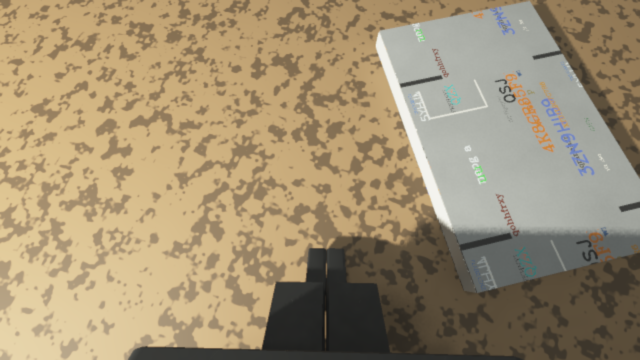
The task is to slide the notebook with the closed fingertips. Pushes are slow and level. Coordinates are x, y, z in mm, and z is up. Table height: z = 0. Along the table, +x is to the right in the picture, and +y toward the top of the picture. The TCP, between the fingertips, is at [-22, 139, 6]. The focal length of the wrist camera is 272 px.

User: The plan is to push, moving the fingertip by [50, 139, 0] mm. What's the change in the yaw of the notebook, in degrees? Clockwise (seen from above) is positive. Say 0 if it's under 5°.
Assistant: 18
